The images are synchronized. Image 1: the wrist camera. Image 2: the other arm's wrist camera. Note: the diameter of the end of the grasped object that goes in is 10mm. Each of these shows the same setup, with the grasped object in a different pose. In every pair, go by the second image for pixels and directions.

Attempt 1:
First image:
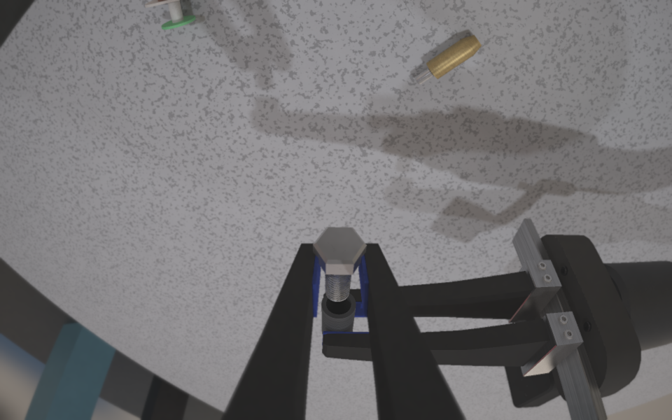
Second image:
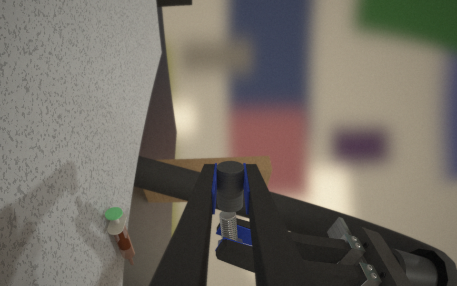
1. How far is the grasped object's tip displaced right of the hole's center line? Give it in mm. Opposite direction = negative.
-1
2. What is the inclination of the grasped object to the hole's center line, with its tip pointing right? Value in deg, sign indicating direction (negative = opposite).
-3.7
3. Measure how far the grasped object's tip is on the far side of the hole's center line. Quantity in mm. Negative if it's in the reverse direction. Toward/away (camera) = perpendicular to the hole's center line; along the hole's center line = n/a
1

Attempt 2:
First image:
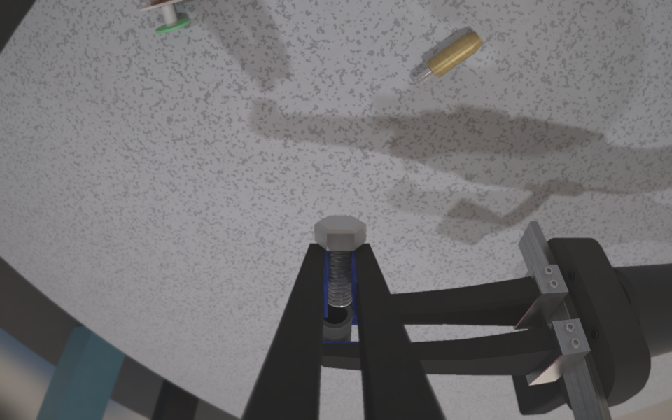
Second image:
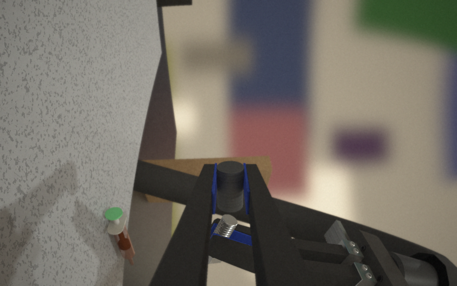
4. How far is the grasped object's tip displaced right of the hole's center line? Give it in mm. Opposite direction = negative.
0
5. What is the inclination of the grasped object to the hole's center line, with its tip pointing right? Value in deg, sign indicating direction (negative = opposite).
24.8
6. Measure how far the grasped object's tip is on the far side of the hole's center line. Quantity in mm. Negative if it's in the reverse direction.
-2

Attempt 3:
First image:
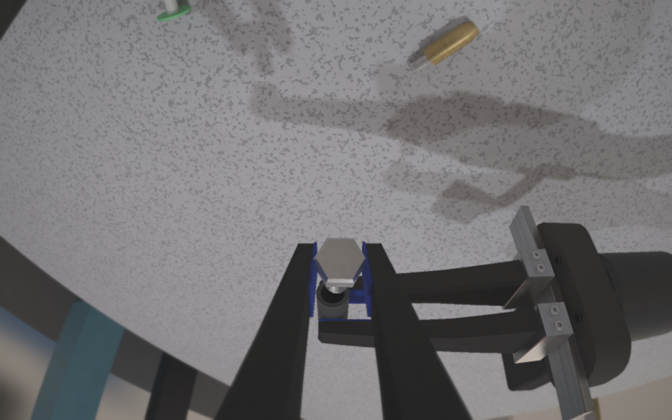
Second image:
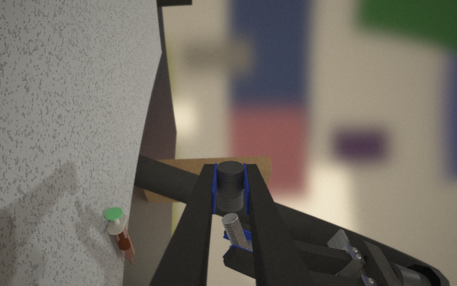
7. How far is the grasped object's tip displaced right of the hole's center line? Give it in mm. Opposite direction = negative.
0
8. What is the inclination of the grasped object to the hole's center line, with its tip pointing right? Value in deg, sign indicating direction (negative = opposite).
-17.3
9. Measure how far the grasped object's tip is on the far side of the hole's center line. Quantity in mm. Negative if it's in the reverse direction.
-2

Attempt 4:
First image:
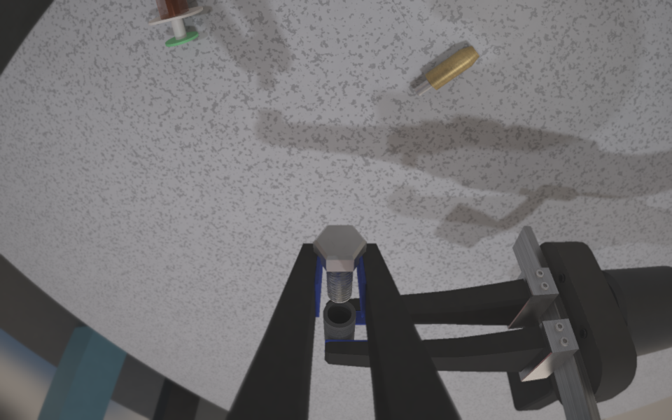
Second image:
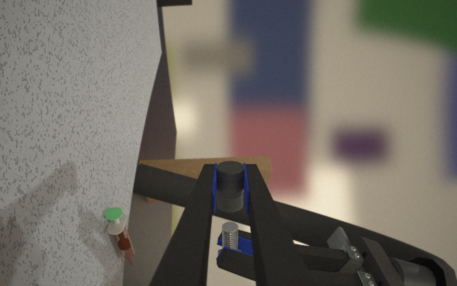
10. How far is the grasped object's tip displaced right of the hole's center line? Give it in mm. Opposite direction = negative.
0
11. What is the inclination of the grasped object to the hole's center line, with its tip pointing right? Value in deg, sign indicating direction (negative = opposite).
0.0
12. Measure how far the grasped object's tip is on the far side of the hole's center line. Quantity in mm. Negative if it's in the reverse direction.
0

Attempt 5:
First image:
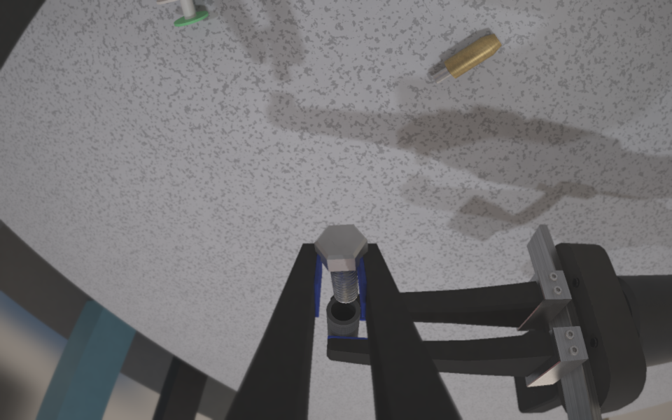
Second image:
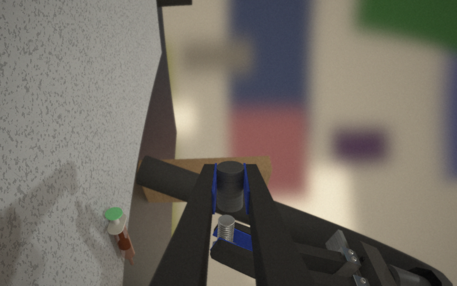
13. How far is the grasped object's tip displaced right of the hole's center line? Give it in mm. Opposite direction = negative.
-2
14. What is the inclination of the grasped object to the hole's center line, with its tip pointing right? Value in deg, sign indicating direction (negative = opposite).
3.5
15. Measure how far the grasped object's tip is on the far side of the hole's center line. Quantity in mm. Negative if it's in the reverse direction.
-1
